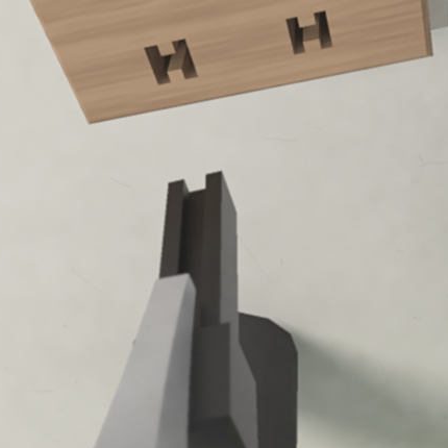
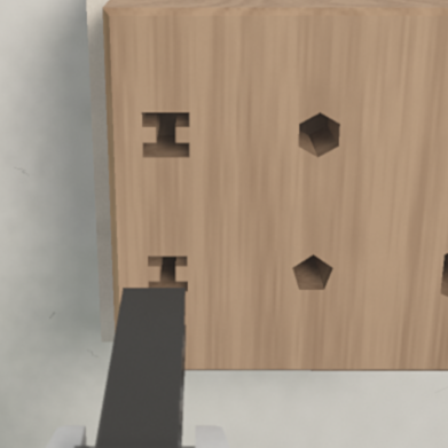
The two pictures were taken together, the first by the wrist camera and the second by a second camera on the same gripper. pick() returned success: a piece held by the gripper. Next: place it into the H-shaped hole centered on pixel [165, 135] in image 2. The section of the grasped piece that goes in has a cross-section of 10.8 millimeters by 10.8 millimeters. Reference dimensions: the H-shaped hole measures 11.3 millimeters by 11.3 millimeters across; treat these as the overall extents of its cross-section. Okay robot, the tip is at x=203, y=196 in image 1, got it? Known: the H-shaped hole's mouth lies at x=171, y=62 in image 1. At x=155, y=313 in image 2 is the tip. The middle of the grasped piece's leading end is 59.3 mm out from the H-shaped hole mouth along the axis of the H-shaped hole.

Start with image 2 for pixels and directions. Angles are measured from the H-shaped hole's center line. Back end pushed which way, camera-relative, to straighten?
Toward the camera.
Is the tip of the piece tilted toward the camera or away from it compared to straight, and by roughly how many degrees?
Toward the camera, 5°
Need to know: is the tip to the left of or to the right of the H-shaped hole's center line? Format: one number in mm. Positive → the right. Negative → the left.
2.5
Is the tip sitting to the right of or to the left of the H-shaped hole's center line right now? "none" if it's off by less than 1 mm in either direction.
right
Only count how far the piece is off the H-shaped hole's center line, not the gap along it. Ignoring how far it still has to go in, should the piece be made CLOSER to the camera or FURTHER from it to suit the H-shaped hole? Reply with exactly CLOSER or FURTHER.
CLOSER
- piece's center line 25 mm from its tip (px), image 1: x=199, y=286
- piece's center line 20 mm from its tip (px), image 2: x=147, y=385
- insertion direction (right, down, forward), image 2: [0.00, -0.32, 0.95]
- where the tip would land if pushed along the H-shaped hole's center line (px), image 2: x=168, y=194
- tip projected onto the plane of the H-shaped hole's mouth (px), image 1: x=227, y=48
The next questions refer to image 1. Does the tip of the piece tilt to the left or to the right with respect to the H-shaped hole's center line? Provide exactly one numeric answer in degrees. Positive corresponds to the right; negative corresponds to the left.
-4
